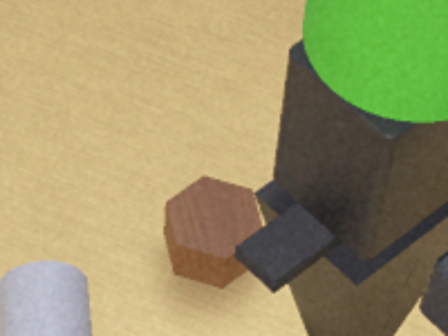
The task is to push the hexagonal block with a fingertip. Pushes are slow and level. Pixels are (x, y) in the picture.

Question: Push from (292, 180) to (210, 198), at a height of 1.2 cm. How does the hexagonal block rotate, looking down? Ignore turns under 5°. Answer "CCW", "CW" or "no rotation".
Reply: CCW
